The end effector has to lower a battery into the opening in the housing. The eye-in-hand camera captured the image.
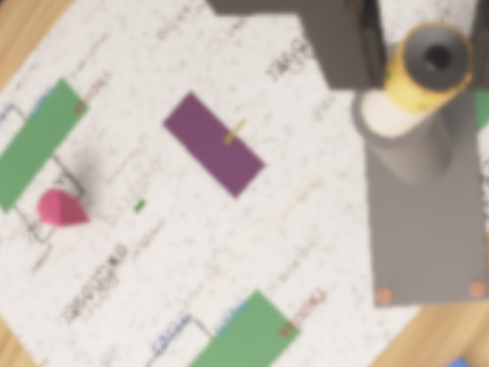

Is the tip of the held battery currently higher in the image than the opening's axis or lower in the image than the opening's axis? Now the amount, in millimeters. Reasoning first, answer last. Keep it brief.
Leading end at [390, 108], opening at [392, 107]
Gap along the axis ≈ 6.3 mm
Pushed straight in, it lands at [393, 113]
Its miss has a component of 5.6 px toward the bottom of the picture
Scale that way ≈ 2.95 px/mm
Offset = 5.6 / 2.95 = 1.9 mm
Answer: Lower, 1.9 mm

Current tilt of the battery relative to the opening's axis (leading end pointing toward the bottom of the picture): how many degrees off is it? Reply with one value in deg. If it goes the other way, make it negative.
-5

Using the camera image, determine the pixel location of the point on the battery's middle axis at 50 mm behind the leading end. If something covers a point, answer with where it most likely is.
[423, 72]

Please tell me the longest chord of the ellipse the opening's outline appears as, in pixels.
61 px

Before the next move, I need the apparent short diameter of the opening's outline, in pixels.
57 px

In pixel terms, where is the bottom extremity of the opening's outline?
[391, 137]

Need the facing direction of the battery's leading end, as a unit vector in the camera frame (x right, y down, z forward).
[-0.21, 0.12, 0.97]

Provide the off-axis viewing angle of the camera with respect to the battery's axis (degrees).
14 degrees

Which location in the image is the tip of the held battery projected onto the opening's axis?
[388, 102]

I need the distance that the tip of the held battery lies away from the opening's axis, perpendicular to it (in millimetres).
2.0 mm
